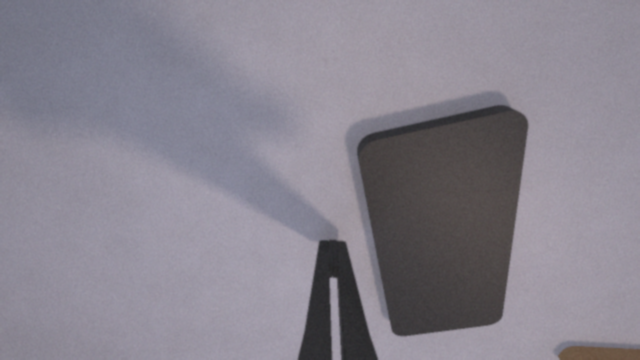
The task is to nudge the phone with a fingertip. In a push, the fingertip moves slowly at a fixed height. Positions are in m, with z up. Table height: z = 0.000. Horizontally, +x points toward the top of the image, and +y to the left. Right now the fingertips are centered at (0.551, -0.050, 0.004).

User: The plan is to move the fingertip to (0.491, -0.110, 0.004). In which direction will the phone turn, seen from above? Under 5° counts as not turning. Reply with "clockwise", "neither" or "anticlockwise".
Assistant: anticlockwise

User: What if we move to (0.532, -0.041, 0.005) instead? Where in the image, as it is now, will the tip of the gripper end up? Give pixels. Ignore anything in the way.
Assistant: (315, 271)
